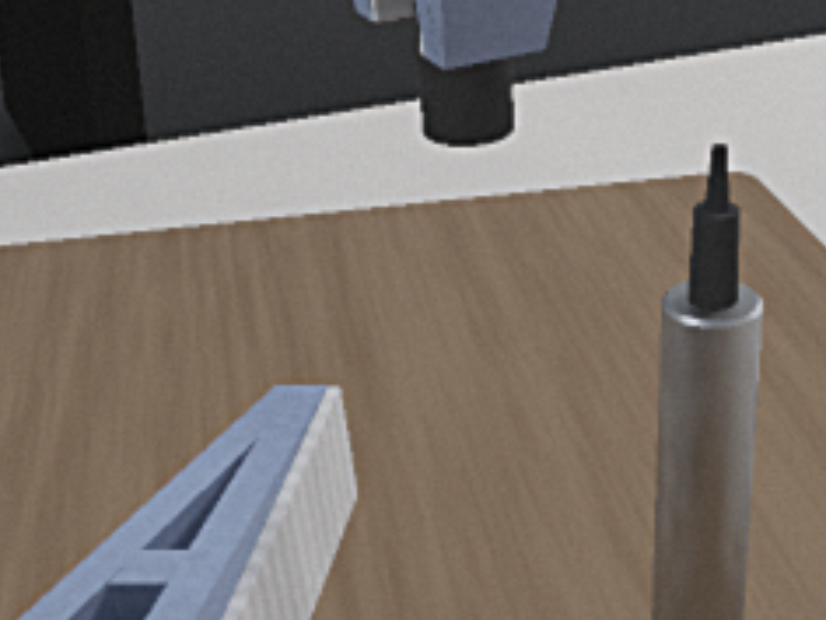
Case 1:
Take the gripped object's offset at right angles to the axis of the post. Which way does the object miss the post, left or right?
left
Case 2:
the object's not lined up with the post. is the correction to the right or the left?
to the right
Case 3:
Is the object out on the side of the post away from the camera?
No
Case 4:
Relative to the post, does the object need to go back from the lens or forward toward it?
Back from the lens, 5 mm.
